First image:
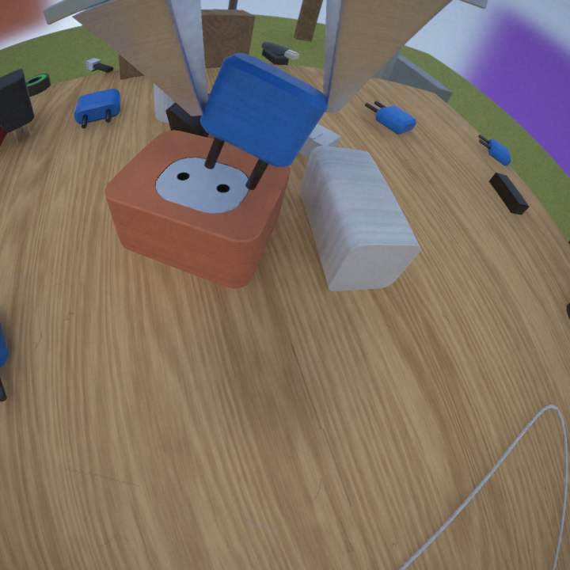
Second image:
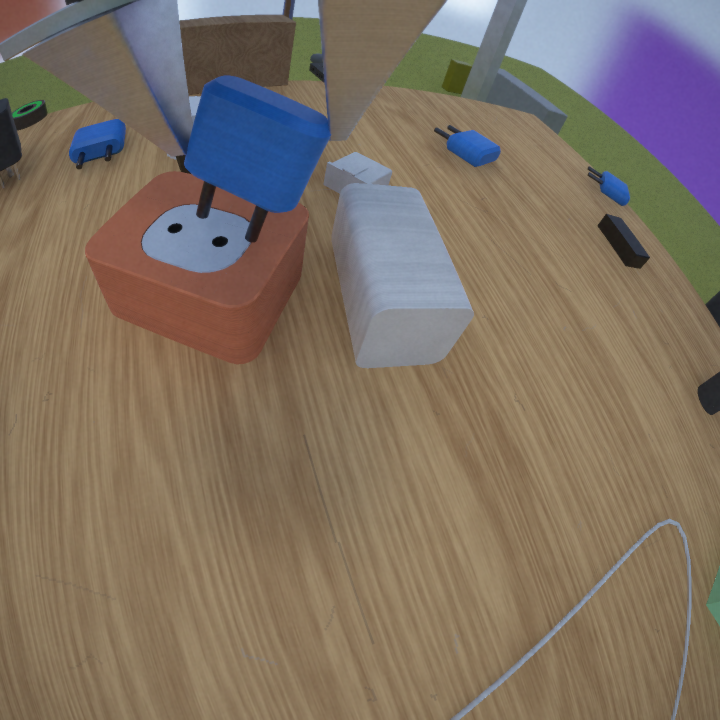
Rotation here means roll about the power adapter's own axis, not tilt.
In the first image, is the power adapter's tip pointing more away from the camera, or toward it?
Away
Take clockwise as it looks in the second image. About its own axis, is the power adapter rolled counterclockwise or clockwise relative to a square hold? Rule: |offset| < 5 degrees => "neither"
Clockwise
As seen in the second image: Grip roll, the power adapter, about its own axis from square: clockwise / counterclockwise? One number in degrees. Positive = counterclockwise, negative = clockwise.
-13
